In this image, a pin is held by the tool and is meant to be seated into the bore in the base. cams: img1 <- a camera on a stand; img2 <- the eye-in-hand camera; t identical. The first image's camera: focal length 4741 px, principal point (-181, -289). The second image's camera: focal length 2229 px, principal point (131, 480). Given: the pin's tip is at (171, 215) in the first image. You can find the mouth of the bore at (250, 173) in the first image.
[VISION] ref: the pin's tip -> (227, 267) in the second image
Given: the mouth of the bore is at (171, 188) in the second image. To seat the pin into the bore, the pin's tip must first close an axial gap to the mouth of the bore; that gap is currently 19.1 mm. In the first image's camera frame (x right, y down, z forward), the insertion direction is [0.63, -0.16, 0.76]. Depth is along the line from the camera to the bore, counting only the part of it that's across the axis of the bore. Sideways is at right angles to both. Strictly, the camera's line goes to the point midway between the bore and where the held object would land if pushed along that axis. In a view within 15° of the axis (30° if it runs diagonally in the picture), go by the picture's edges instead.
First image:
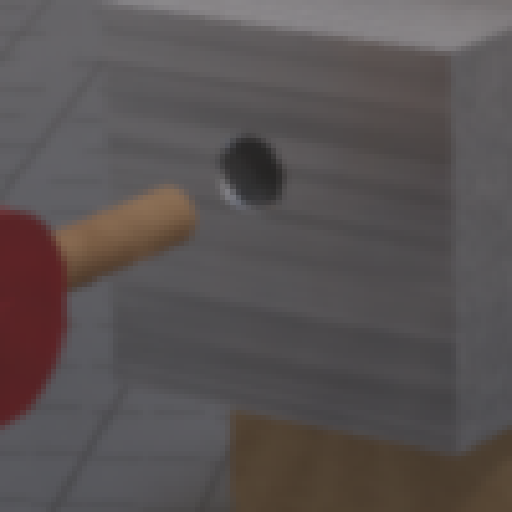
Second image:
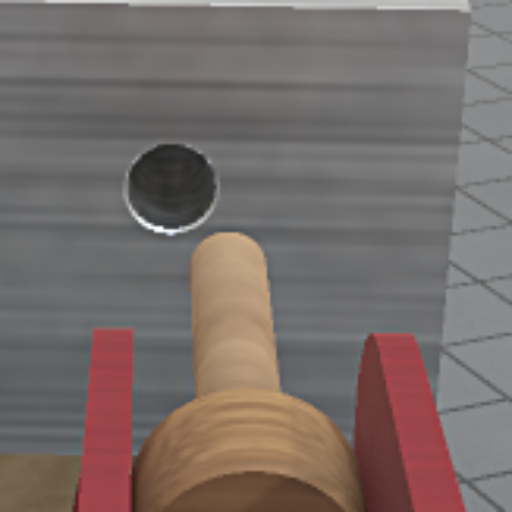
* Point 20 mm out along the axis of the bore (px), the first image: (132, 222)
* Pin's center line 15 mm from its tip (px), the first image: (78, 255)
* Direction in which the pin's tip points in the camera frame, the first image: [0.63, -0.16, 0.76]
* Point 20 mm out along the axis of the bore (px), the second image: (173, 284)
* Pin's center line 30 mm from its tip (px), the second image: (242, 454)
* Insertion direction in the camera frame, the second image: [0.01, -0.47, 0.88]
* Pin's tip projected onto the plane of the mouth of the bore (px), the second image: (220, 176)
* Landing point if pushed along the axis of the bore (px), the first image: (284, 168)
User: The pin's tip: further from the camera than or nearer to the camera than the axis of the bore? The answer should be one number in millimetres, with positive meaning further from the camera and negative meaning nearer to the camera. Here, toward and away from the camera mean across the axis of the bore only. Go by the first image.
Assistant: -4
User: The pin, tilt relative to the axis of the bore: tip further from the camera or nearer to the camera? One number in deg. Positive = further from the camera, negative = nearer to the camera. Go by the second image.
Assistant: 0
